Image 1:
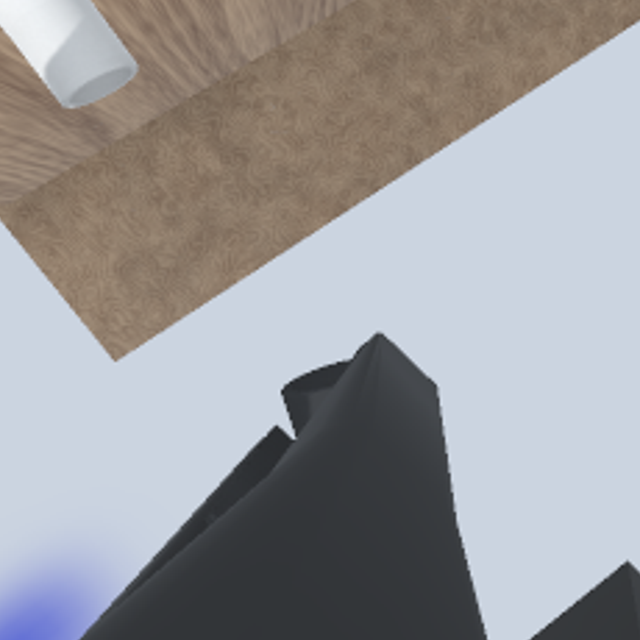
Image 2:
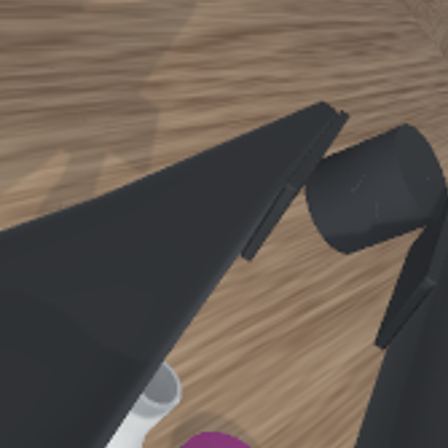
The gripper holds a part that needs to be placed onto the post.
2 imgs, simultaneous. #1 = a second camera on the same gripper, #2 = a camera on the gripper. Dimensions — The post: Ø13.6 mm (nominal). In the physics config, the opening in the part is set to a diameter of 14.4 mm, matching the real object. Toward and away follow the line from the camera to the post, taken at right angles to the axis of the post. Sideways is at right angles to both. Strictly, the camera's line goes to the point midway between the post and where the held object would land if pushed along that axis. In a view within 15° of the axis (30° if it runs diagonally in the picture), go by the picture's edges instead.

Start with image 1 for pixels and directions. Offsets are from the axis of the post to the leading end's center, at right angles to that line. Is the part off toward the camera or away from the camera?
away from the camera
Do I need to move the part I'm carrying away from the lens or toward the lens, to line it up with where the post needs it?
I need to move it toward the lens.
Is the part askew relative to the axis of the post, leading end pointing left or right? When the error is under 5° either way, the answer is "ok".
Right
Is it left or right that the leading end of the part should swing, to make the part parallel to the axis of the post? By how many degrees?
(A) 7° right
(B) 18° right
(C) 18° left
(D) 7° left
C
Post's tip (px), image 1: (101,86)
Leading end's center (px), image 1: (329,374)
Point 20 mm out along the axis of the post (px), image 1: (176,187)
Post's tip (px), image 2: (155,380)
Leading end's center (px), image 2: (332,207)
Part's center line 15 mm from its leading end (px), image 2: (401,180)
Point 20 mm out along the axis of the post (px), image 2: (202,336)
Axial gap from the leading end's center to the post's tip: 62.5 mm
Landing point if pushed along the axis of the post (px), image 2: (161,370)
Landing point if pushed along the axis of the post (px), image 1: (114,85)
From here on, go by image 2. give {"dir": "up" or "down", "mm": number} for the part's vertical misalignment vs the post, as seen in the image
{"dir": "up", "mm": 0.8}
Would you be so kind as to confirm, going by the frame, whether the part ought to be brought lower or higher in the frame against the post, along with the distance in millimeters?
Lower, 0.8 mm
